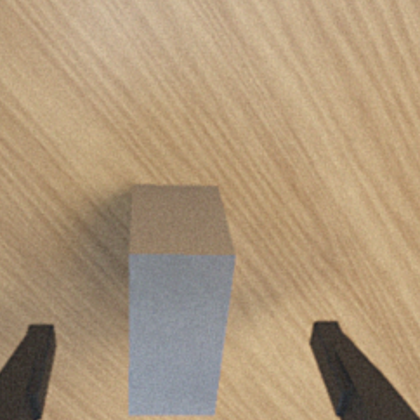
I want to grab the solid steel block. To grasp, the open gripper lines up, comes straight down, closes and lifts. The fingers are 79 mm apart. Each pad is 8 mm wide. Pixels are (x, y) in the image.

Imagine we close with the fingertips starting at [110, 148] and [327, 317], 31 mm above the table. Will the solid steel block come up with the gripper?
No
